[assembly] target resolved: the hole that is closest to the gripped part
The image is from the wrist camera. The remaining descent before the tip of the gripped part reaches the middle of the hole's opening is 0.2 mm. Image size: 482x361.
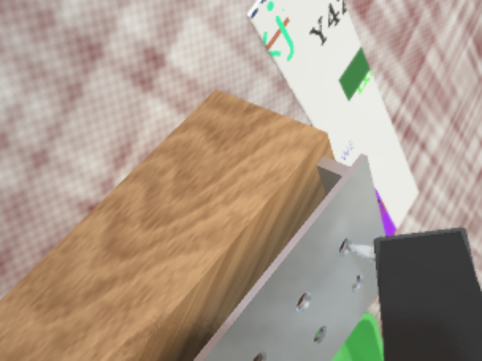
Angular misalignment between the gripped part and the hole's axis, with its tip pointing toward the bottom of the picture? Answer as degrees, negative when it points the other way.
4
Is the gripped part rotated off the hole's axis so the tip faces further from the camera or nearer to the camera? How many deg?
Can't tell exactly from this view: probably between 22° nearer and 6° further. I'd look again from closer, or from another side.
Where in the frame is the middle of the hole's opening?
[345, 247]
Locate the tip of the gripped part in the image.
[346, 244]
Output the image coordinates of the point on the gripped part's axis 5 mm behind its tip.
[365, 252]
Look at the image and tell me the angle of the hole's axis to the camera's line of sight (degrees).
64°
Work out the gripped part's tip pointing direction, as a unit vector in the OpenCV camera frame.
[-0.91, -0.33, 0.27]
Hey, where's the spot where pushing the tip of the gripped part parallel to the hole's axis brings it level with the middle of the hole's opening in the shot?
[345, 244]
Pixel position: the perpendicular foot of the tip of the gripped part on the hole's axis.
[346, 247]
